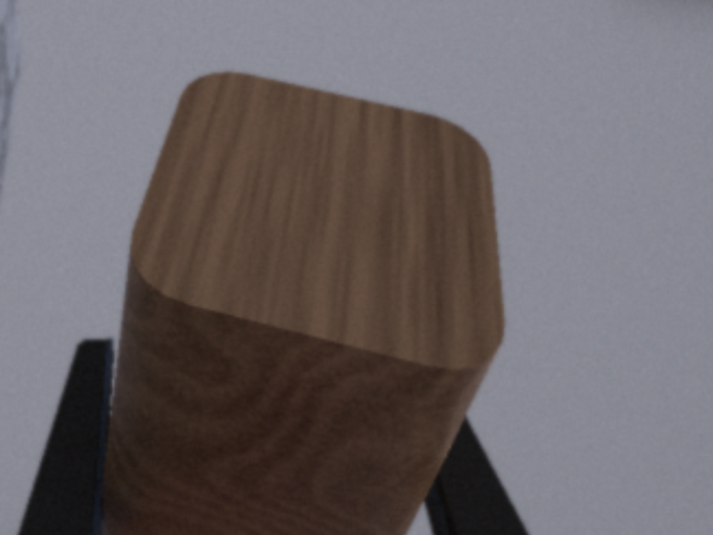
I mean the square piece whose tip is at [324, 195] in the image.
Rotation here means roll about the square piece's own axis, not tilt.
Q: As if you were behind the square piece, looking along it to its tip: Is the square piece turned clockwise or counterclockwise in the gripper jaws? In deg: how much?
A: 13 degrees counterclockwise

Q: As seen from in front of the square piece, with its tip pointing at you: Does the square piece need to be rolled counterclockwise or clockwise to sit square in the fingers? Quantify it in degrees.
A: 13 degrees counterclockwise

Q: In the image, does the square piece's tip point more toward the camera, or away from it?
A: toward

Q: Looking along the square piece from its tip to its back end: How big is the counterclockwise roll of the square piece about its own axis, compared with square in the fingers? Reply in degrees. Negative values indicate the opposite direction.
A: -13
